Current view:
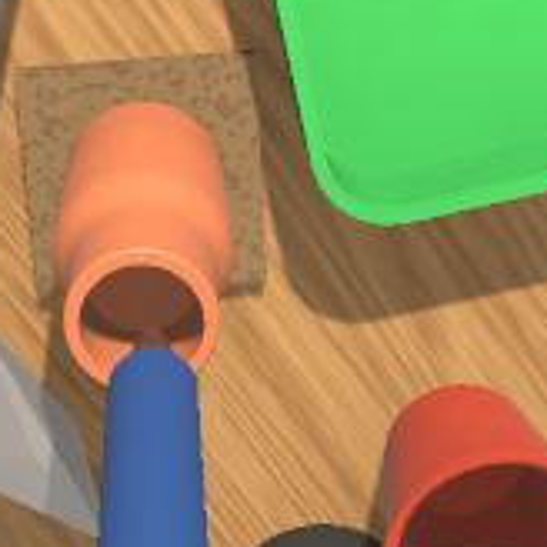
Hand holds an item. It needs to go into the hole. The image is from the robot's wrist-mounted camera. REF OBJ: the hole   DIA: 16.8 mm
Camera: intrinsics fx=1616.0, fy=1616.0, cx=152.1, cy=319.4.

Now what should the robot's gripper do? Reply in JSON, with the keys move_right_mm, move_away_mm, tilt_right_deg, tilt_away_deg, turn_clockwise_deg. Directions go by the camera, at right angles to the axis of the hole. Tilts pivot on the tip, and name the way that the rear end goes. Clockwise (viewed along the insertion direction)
{"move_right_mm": -1.5, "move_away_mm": -0.8, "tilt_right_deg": 0, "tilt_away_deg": 0, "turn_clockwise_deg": 0}
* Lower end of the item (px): (152, 330)
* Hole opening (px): (141, 324)
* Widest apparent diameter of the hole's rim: 126 px
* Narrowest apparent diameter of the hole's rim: 117 px
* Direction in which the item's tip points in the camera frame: [0.00, -0.37, 0.93]
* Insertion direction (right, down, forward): [0.00, -0.37, 0.93]
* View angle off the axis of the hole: 22°
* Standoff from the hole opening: 0.2 mm
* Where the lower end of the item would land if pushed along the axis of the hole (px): (152, 330)
